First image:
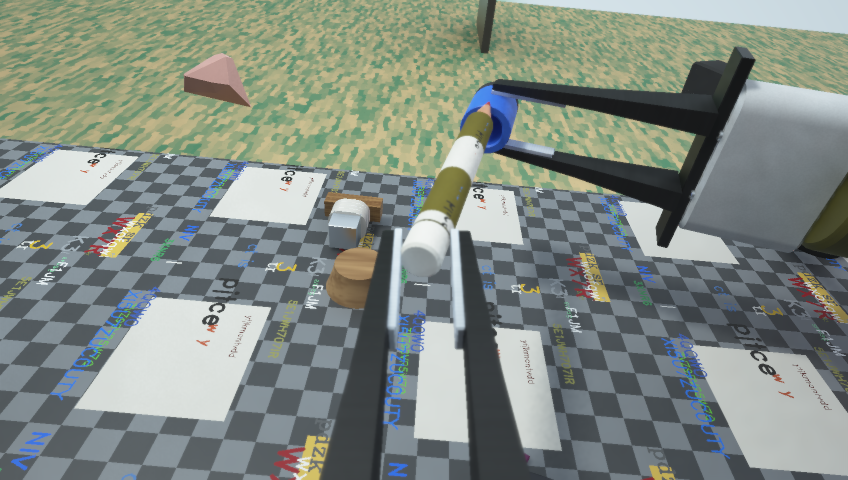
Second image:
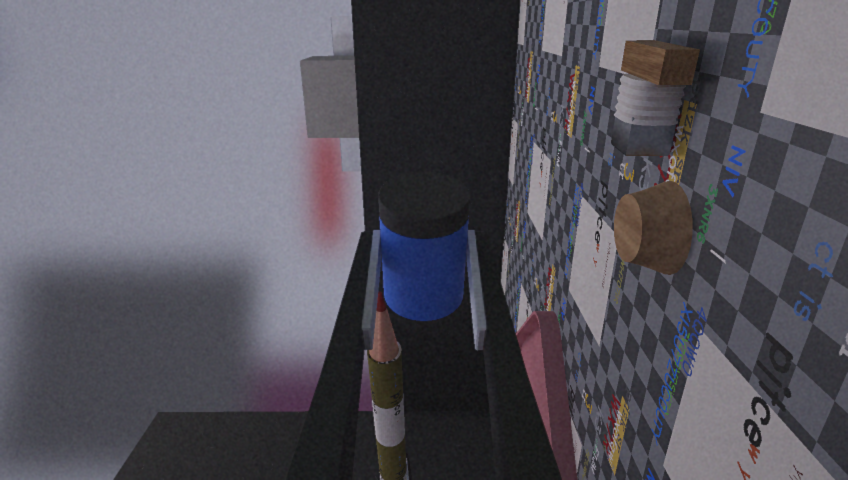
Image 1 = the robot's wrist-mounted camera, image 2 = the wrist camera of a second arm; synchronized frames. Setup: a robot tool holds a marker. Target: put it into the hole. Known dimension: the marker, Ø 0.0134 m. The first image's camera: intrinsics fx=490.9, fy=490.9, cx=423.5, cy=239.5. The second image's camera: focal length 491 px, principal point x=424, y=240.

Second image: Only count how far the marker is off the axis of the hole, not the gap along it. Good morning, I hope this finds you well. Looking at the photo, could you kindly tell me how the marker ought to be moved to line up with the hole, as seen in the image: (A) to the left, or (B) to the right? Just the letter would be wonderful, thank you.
B

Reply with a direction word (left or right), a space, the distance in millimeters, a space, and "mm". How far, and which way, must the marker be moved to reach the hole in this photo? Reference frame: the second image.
right 15 mm

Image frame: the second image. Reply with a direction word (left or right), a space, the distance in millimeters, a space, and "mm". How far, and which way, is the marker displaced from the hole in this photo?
left 15 mm

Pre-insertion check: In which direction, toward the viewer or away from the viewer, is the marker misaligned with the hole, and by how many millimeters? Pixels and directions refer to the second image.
Away from the viewer, 1 mm
